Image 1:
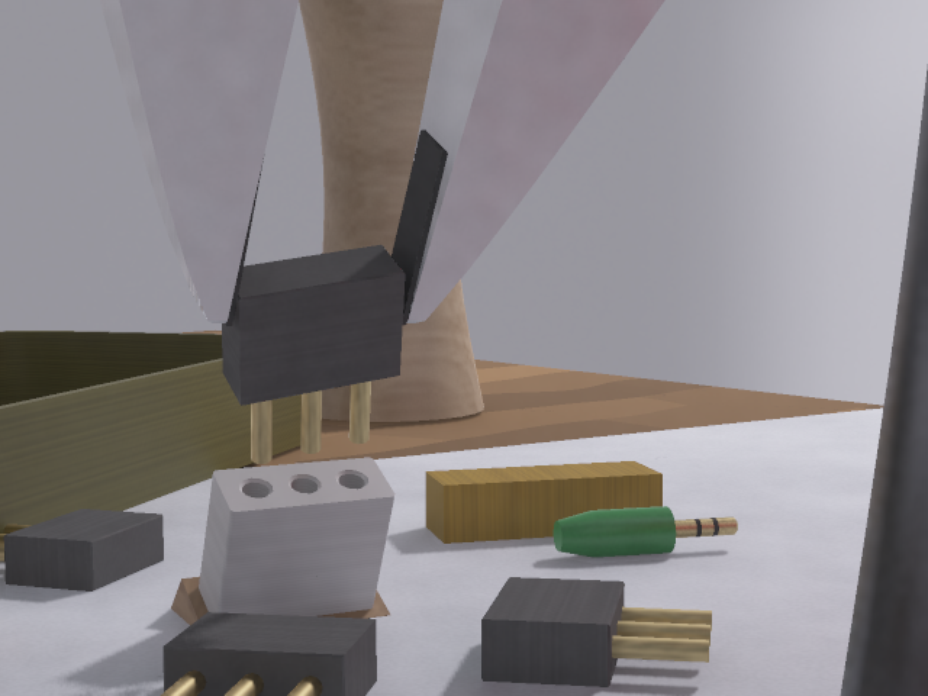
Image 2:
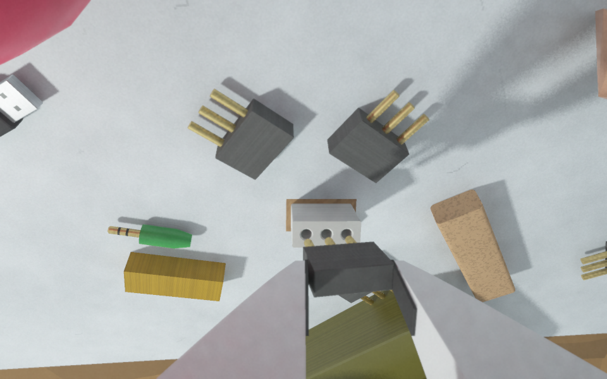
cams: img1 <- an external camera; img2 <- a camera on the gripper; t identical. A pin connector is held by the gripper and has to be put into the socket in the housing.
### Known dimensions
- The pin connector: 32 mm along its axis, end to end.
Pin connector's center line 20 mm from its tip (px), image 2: [343, 263]
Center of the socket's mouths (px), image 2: [326, 234]
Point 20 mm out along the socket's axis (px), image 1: [322, 375]
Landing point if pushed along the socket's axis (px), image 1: [305, 483]
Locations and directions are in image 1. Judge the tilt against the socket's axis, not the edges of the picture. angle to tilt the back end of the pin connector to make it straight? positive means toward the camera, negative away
-4°
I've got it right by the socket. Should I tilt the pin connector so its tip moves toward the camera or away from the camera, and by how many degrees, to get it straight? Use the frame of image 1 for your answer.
Tip toward the camera, 4°
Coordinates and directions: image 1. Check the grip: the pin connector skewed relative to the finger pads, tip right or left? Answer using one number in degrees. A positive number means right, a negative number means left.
11
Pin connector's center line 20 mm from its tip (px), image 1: [312, 339]
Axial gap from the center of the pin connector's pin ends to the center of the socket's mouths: 6.8 mm
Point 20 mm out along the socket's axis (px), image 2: [333, 256]
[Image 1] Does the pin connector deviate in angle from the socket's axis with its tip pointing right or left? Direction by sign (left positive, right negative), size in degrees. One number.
-7
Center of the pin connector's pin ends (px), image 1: [310, 448]
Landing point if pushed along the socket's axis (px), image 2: [326, 234]
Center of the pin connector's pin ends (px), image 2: [328, 241]
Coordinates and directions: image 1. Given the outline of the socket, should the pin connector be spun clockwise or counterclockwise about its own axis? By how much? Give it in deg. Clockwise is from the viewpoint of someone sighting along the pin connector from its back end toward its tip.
1 degree clockwise
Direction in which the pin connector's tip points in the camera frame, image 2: [-0.19, -0.26, 0.95]
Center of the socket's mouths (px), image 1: [304, 483]
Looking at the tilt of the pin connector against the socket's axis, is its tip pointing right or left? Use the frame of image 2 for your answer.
Left
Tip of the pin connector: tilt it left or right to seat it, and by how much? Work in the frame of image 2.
Right by 7°
